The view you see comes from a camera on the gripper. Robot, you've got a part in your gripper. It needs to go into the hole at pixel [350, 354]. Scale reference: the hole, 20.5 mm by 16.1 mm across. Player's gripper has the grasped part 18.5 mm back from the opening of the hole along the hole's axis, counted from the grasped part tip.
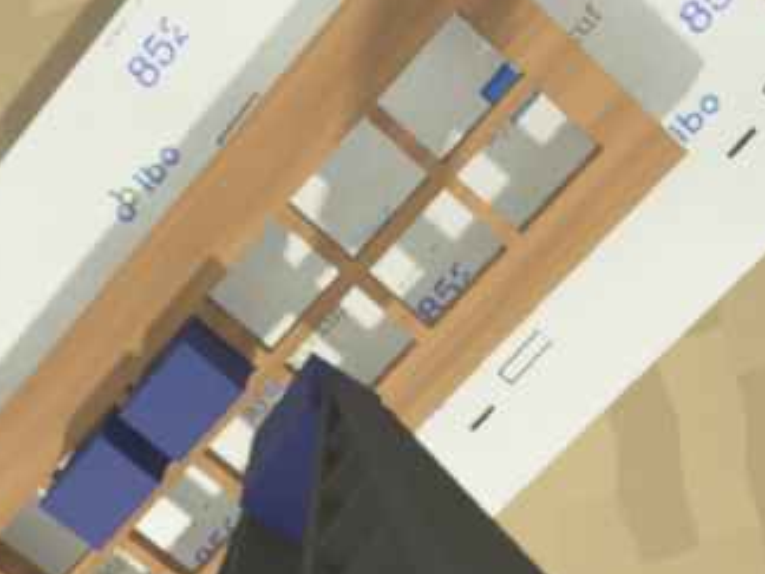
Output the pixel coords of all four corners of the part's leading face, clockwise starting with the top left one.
[312, 350], [381, 395], [319, 479], [251, 436]
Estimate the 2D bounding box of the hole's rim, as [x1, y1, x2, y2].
[282, 286, 419, 420]
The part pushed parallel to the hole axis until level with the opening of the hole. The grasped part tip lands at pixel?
[317, 382]
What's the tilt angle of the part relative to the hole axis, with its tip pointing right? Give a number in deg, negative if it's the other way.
0
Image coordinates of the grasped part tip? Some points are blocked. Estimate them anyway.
[316, 415]
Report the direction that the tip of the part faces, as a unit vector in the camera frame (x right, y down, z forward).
[0.02, -0.27, 0.96]
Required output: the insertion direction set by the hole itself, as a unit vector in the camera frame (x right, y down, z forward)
[0.03, -0.29, 0.96]
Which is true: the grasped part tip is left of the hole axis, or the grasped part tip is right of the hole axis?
Left
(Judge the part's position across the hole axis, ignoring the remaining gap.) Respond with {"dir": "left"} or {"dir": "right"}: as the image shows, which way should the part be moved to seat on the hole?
{"dir": "right"}
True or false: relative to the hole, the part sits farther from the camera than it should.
True
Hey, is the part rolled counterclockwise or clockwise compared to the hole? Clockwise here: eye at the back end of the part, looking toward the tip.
Counterclockwise
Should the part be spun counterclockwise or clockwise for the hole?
Clockwise
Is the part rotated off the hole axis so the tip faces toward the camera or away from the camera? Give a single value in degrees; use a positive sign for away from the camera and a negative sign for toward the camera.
1
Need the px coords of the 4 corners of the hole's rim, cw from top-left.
[355, 286], [419, 342], [345, 420], [282, 366]
